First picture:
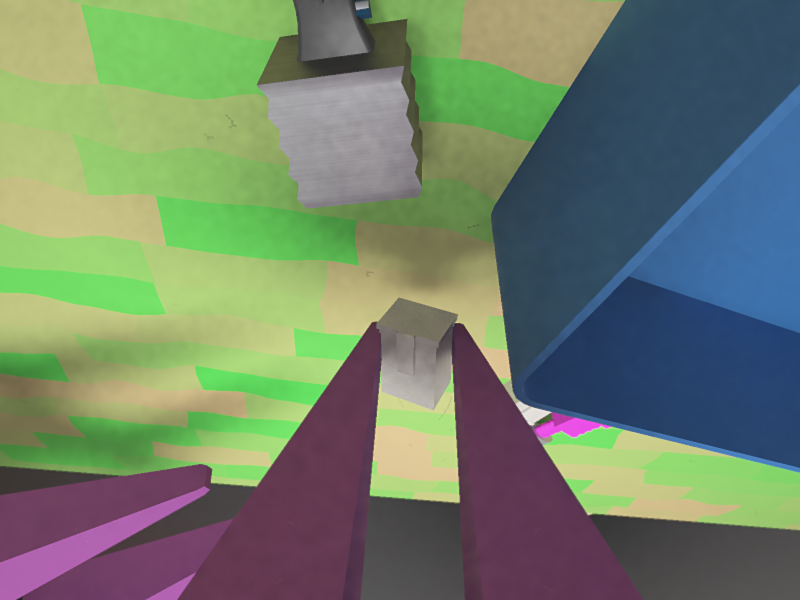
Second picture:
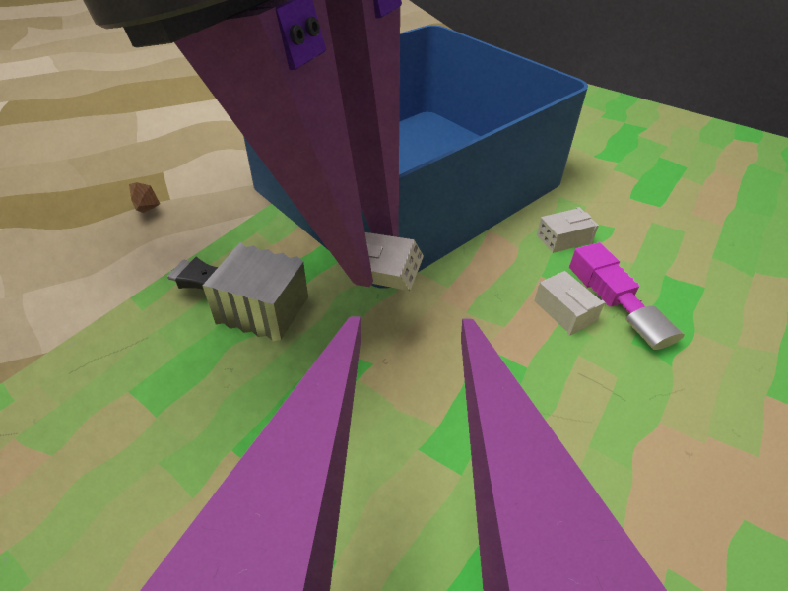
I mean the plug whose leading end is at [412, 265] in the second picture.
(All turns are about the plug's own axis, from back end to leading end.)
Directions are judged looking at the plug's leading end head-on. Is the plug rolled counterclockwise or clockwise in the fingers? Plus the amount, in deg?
24.4° counterclockwise

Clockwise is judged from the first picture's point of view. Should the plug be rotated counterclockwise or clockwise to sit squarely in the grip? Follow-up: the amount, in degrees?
24.4° counterclockwise

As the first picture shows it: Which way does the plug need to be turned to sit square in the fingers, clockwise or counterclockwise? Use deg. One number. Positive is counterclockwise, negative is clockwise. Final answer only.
24.4

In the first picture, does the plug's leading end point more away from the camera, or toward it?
away

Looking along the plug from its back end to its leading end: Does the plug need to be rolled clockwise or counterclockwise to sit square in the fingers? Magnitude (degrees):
24.4° counterclockwise
